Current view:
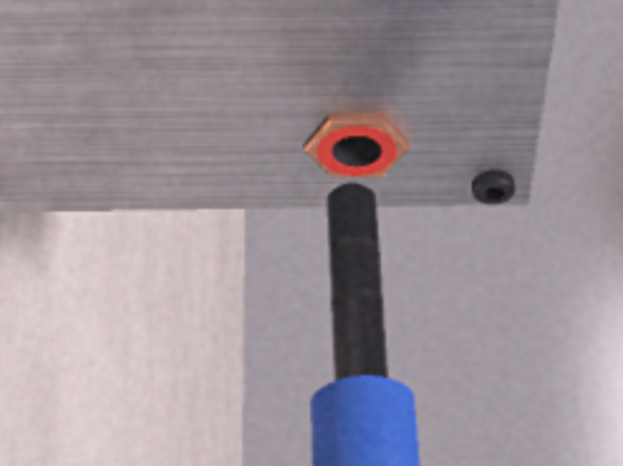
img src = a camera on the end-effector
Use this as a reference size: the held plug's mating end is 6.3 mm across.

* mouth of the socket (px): (356, 151)
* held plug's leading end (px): (351, 193)
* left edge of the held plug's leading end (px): (333, 193)
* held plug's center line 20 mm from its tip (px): (358, 327)
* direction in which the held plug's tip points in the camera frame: [-0.05, -0.78, 0.62]
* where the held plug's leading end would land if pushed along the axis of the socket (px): (350, 150)
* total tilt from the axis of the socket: 1.9°
